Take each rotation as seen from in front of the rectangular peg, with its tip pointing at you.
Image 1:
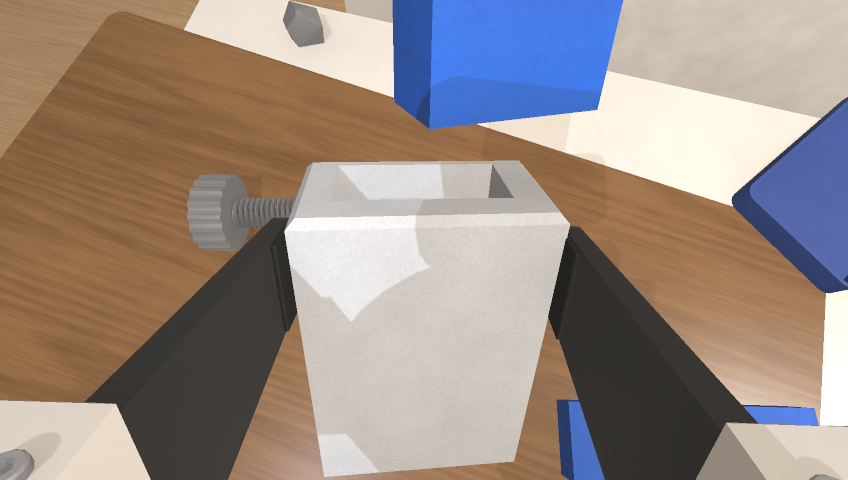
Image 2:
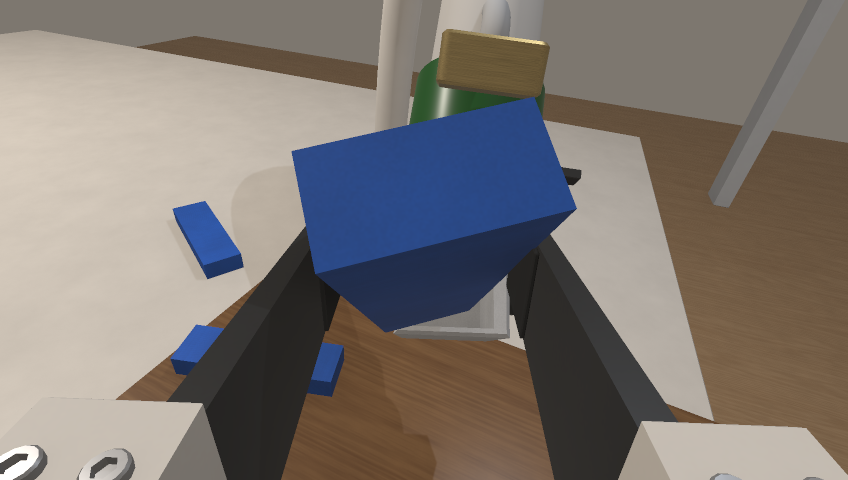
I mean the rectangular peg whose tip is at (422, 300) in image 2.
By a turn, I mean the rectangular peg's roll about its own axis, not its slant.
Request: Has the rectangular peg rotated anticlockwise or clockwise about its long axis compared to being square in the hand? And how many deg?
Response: clockwise, 16.8 degrees
